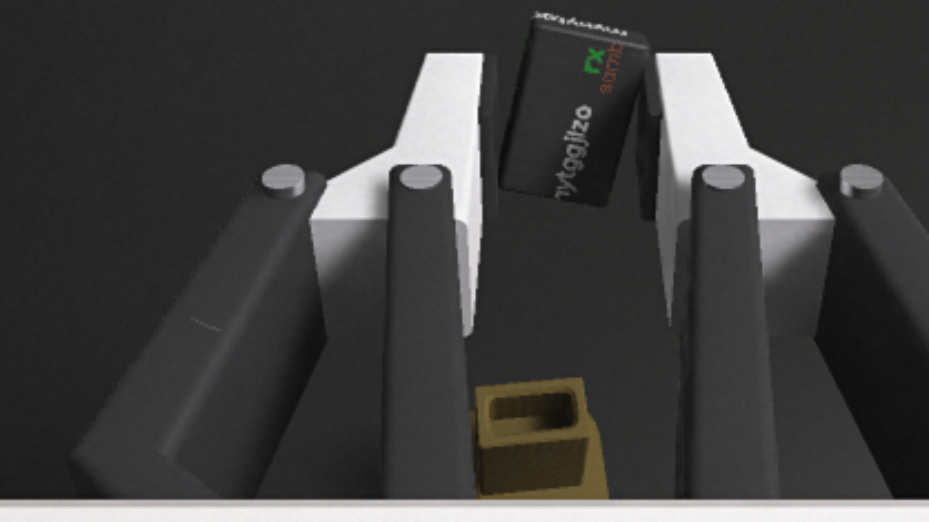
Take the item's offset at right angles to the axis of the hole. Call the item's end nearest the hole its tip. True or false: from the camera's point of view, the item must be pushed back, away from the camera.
True
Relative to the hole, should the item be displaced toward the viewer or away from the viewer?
Away from the viewer
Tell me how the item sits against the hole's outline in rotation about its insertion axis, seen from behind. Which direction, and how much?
Clockwise, 7 degrees
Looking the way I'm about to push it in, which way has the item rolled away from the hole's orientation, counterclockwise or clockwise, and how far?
Clockwise, 7°.
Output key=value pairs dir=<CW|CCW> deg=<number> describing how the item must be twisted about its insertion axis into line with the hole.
dir=CCW deg=7
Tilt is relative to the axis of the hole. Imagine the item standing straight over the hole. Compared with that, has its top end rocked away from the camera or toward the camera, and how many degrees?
Away from the camera, 32 degrees.
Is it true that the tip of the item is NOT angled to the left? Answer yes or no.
no
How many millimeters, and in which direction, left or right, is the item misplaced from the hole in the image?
1.3 mm, right
